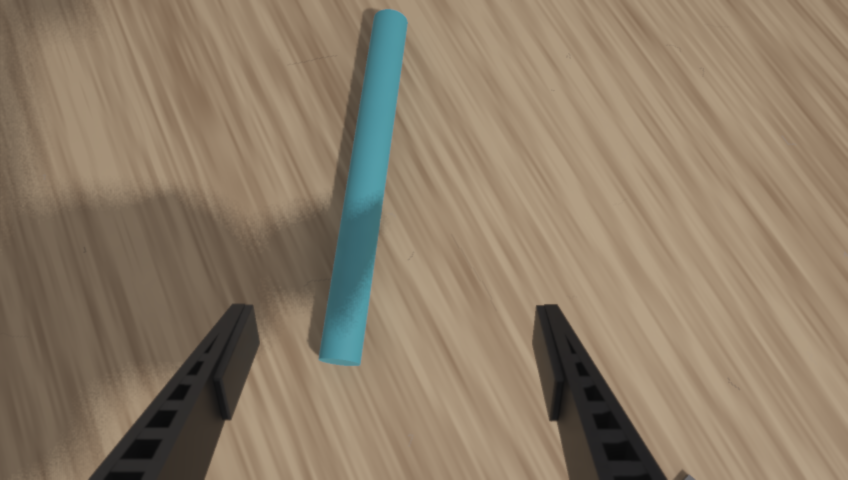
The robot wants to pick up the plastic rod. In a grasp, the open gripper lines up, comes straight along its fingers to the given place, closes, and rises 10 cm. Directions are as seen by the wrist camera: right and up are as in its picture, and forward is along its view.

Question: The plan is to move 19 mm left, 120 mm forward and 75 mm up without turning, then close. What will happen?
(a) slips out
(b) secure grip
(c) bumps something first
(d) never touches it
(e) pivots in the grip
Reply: b

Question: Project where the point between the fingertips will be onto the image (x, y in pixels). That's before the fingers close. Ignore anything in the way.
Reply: (367, 135)

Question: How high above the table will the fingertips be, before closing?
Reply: 13 mm

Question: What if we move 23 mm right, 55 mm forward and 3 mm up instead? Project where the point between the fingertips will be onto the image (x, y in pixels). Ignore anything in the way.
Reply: (462, 294)

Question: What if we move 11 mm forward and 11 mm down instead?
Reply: (396, 354)

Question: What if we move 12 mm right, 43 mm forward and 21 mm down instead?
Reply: (435, 365)

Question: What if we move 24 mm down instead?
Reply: (395, 406)
